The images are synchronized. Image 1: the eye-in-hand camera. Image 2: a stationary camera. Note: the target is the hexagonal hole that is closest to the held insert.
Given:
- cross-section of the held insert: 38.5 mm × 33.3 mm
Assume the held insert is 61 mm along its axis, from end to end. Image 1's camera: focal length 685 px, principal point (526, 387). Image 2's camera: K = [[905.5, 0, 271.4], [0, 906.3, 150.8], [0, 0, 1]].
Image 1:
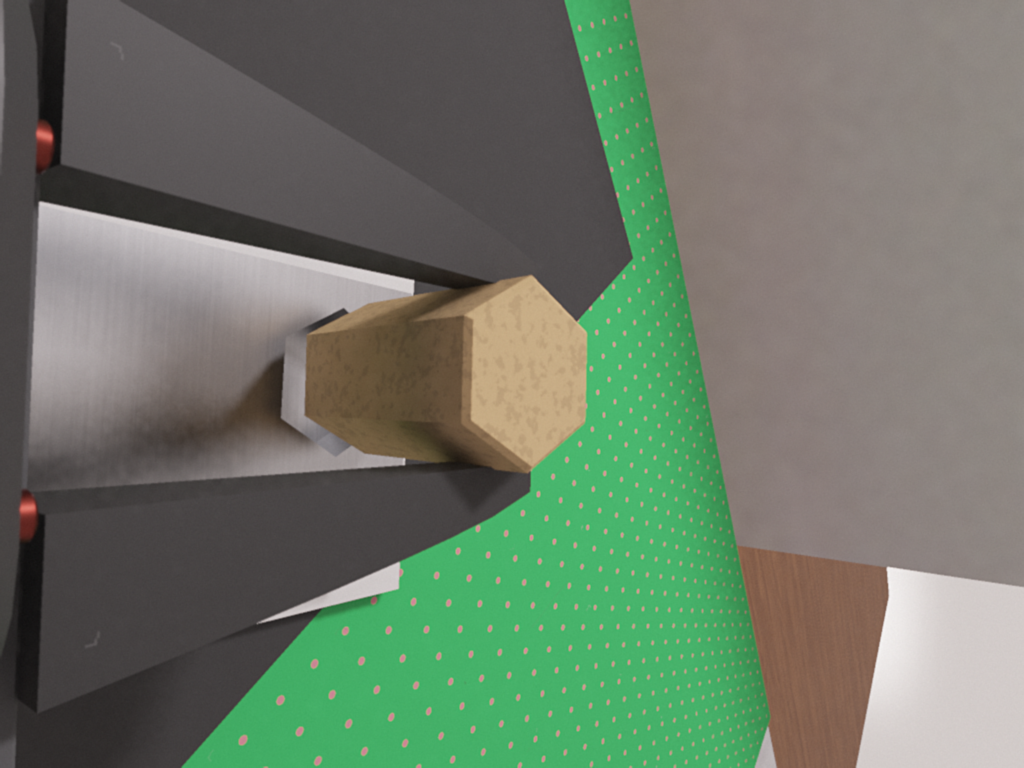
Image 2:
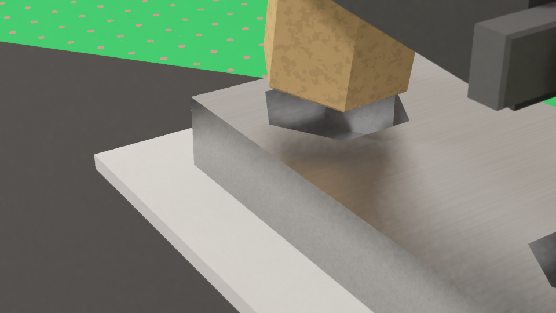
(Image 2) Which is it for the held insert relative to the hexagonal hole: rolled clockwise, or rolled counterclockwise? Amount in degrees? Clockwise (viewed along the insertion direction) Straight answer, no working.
Counterclockwise, 1°
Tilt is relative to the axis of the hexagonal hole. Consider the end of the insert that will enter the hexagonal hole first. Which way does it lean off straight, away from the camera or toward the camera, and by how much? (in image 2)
Away from the camera, 8°
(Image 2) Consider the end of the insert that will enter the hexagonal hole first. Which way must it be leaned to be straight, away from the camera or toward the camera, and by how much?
Toward the camera, 8°
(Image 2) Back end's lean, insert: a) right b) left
a
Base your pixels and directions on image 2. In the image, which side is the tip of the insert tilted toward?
Left
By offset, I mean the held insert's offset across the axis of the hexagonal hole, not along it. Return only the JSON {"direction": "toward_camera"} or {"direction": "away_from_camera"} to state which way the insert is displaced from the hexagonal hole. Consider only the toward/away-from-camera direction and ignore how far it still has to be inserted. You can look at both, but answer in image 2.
{"direction": "toward_camera"}
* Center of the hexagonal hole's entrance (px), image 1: (339, 382)
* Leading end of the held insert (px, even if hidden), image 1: (364, 378)
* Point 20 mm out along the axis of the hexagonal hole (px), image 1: (392, 382)
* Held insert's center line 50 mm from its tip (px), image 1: (494, 374)
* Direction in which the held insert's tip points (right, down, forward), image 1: [-0.70, 0.00, 0.71]
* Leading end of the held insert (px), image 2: (332, 71)
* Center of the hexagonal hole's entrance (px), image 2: (335, 105)
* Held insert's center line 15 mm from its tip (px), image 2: (340, 17)
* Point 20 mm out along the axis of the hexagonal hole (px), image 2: (337, 30)
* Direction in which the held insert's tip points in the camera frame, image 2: [-0.09, 0.81, 0.59]
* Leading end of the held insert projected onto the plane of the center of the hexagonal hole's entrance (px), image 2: (331, 106)
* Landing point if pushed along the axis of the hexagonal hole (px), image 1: (339, 378)
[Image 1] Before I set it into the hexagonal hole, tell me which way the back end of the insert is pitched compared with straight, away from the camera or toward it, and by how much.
Toward the camera by 10°
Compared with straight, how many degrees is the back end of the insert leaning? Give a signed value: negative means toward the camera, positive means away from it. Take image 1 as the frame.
-10°
